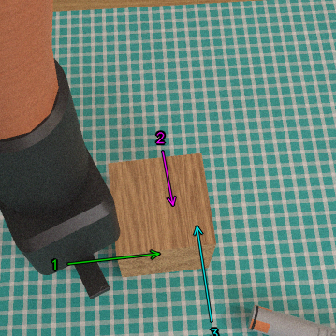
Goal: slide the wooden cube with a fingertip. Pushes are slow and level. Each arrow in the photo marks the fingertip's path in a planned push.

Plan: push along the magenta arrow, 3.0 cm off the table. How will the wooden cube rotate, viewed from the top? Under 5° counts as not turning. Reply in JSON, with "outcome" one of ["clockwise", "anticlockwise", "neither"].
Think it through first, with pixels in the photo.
The push goes from [162, 151] to [172, 204].
In the photo, it goes mostly down.
The center of mass is at [160, 217].
The push's line passes right of the center of mass.
Pushing down, right of the center of mass, turns it clockwise.
Answer: {"outcome": "clockwise"}
